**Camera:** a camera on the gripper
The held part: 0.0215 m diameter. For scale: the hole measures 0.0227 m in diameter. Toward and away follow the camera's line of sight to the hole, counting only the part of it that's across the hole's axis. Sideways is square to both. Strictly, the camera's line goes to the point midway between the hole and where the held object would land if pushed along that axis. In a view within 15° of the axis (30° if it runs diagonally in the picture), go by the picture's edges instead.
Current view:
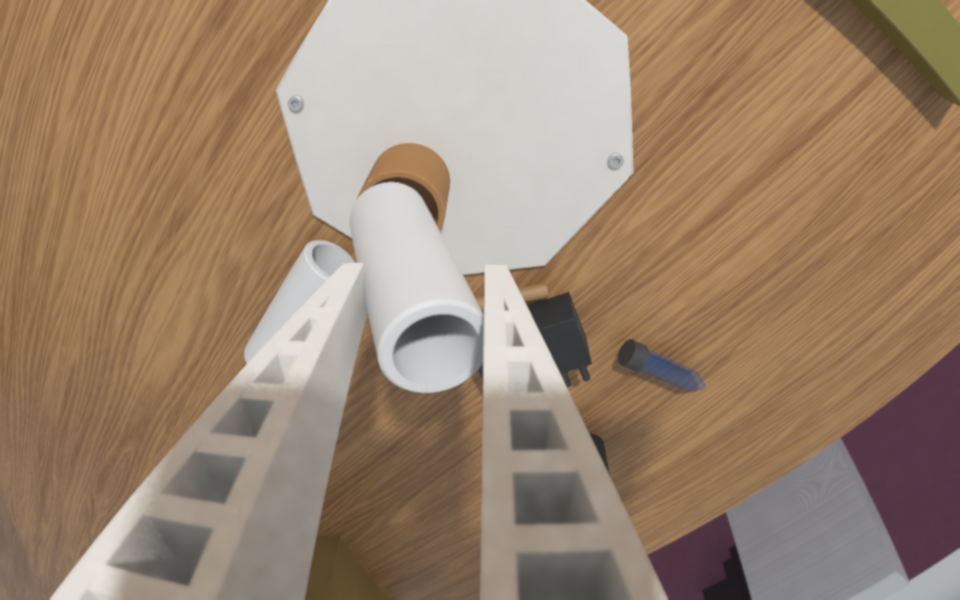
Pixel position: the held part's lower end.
[388, 219]
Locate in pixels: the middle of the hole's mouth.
[399, 213]
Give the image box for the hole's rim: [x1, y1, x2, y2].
[361, 177, 438, 247]
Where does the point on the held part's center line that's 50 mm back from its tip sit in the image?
[426, 323]
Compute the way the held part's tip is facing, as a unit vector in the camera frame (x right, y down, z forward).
[-0.30, -0.53, 0.80]
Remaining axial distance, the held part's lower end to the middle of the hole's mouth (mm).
8.9 mm
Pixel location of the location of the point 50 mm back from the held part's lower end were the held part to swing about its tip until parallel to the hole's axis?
[349, 334]
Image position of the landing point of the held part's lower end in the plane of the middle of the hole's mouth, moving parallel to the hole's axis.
[393, 205]
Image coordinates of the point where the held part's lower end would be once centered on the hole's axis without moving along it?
[394, 227]
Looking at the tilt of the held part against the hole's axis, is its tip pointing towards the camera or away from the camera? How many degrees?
Away, 8°
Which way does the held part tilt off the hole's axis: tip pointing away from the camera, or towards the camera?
Away
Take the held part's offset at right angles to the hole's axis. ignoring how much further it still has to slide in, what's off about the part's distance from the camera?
it's too close
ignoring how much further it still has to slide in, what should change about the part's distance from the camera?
make it farther
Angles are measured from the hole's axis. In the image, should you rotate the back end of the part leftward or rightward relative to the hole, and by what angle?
Leftward, 16°
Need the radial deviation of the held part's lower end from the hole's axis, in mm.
3.0 mm
